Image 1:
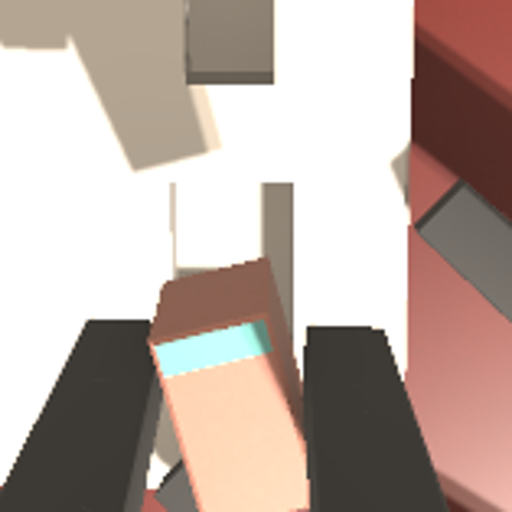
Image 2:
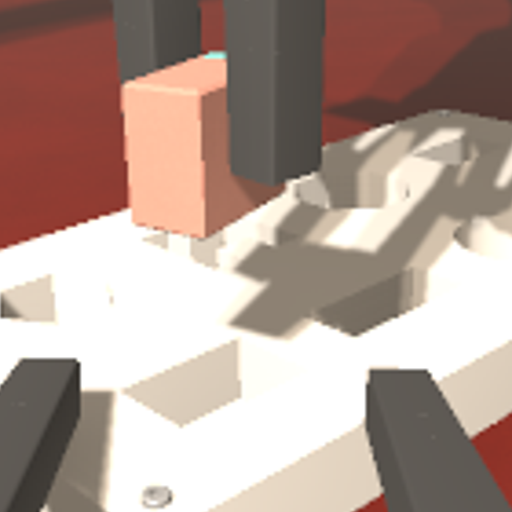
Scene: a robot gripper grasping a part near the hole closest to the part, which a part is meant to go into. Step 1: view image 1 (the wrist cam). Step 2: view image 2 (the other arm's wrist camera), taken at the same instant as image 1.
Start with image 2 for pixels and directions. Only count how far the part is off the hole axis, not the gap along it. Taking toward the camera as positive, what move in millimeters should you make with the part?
-1.6 mm
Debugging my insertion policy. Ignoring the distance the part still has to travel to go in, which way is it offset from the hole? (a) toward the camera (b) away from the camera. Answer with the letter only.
a
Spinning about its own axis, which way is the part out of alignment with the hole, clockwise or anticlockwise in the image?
It's out anticlockwise.
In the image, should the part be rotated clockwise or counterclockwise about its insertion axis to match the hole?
clockwise
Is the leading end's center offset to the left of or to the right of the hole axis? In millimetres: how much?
0.6 mm right
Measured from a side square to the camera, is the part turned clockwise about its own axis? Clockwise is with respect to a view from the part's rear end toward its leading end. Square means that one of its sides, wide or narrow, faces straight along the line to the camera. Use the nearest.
Yes
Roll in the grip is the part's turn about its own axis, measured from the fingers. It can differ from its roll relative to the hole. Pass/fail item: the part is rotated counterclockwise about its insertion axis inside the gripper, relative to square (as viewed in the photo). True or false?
True
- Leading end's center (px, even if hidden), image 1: (239, 353)
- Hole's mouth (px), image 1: (231, 274)
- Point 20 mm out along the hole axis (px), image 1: (227, 323)
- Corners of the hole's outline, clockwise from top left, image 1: (169, 182), (293, 182), (292, 363), (172, 362)
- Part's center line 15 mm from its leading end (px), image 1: (236, 404)
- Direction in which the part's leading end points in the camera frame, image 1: [0.06, -0.24, 0.97]
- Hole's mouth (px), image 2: (215, 380)
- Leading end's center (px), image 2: (211, 210)
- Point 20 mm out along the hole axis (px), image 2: (209, 261)
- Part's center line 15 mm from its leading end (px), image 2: (207, 107)
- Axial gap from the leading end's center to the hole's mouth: 28.6 mm
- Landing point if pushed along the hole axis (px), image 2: (219, 385)
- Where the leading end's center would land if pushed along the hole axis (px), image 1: (243, 278)
